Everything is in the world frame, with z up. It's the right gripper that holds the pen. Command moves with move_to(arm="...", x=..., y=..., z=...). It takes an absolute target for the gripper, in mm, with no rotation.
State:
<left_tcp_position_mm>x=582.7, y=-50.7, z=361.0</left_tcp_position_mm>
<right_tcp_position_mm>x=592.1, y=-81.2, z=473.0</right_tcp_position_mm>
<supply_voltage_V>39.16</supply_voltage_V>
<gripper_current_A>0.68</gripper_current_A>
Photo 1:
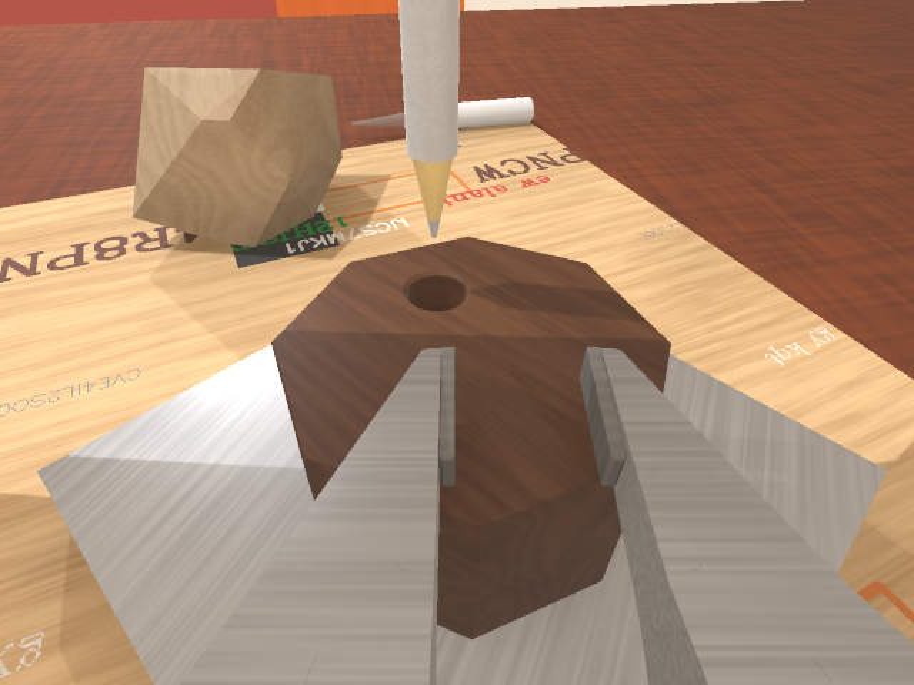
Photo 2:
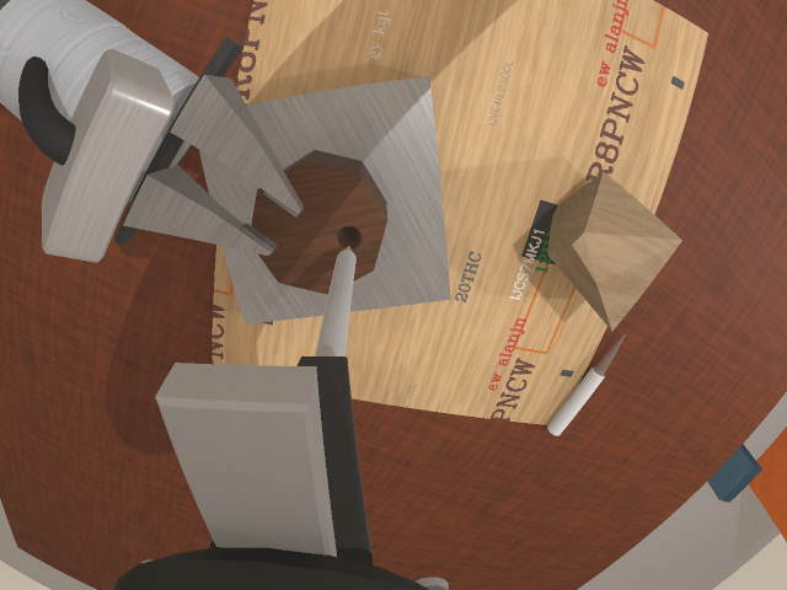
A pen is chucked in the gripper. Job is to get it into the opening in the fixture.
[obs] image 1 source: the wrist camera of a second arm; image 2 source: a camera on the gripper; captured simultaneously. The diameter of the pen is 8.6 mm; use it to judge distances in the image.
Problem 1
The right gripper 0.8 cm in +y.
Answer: move_to(arm="right", x=592.1, y=-73.2, z=473.0)
